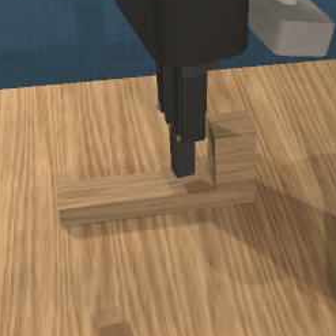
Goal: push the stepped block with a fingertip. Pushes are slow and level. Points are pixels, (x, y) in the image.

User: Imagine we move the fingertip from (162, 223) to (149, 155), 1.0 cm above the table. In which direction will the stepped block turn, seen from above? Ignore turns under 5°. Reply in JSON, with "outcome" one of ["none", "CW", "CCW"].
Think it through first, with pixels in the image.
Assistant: In the image, it goes mostly up.
The center of mass is at (184, 176). Projected to the push's height, it's at (184, 186).
The push's line passes left of the center of mass.
Pushing up, left of the center of mass, turns it clockwise.
Answer: {"outcome": "CW"}
